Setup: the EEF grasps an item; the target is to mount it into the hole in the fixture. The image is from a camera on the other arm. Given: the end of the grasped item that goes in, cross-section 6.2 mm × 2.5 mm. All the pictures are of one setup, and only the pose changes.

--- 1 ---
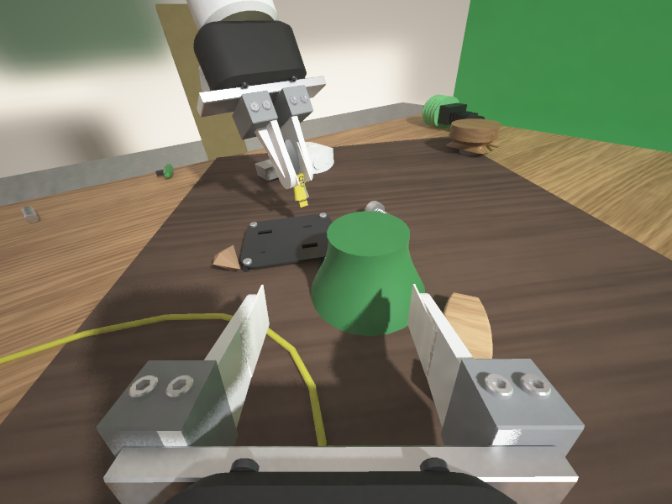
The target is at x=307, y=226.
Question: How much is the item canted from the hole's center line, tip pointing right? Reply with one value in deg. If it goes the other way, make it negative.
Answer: +6

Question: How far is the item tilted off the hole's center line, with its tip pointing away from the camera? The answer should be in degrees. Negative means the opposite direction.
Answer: -10

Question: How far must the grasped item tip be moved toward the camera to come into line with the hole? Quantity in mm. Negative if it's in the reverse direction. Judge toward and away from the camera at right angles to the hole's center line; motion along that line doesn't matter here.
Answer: +5.0

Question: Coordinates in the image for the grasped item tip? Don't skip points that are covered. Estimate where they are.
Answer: x=303, y=205

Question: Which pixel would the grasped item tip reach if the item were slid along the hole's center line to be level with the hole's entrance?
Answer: x=306, y=223

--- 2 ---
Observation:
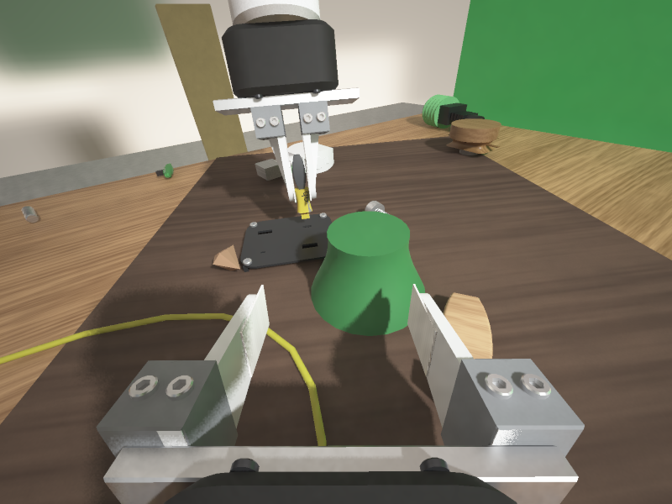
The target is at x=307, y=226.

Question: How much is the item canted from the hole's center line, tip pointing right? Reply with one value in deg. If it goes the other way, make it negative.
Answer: 0

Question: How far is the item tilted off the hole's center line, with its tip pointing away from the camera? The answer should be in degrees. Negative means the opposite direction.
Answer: 0

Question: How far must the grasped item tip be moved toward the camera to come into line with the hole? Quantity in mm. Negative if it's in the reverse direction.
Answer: 0.0

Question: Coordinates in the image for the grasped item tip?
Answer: x=305, y=217

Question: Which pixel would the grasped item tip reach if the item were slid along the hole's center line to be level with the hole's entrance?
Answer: x=307, y=226

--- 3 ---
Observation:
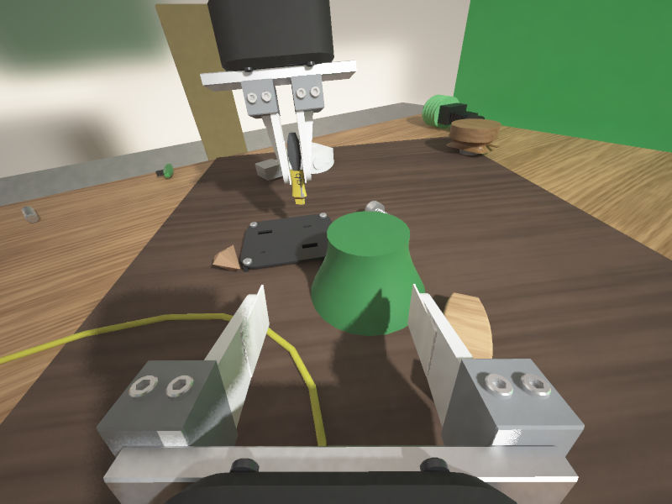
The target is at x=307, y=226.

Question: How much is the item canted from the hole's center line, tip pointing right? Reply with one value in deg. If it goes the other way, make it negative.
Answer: -2

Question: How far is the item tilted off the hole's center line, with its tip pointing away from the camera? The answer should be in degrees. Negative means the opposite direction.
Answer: -9

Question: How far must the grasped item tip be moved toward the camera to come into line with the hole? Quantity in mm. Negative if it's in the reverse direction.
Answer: -2.0

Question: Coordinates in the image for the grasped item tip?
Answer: x=300, y=203

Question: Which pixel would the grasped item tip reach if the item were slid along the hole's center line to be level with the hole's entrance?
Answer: x=304, y=228

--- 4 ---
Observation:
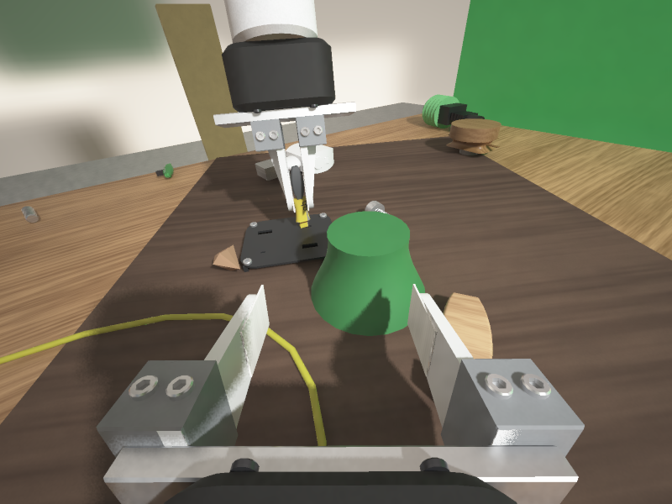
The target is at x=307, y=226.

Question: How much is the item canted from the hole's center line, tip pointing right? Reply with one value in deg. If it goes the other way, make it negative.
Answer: 0

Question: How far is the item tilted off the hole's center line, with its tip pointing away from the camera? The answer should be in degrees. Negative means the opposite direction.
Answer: 0

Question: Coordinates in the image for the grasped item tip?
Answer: x=304, y=226

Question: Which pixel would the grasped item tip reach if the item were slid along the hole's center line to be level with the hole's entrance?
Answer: x=304, y=226

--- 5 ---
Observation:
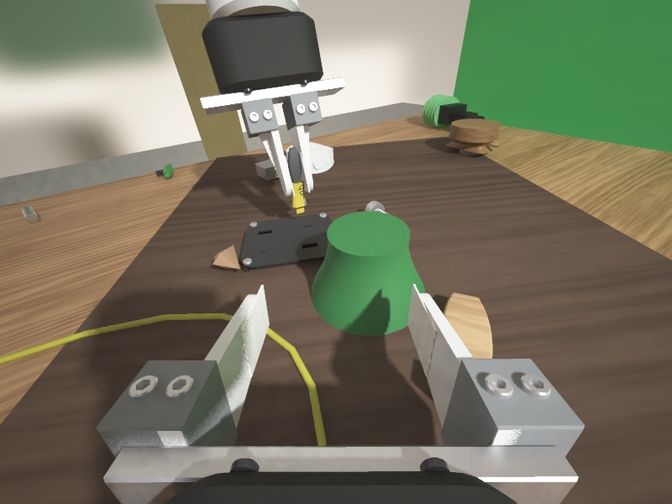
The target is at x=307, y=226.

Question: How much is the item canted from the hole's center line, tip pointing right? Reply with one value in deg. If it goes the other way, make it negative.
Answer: -2

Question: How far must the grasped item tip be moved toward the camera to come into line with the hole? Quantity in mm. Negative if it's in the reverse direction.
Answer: +2.7

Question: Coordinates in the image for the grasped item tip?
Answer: x=300, y=212

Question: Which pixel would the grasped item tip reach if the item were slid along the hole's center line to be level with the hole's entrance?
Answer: x=302, y=225

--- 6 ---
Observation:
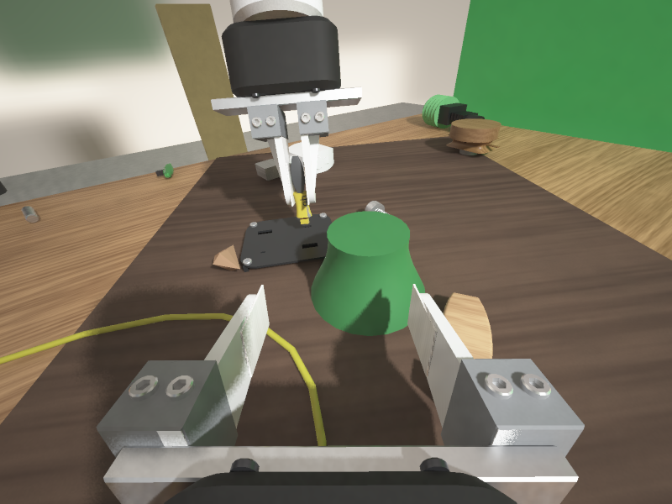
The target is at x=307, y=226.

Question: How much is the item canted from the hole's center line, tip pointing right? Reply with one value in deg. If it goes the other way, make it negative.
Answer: 0

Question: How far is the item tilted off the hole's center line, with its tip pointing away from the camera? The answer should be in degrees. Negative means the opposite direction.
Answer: -3

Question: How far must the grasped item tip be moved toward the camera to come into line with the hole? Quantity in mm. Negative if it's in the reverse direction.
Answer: -10.0

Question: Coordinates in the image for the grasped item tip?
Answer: x=305, y=223

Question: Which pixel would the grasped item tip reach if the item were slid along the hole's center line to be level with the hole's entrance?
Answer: x=306, y=233
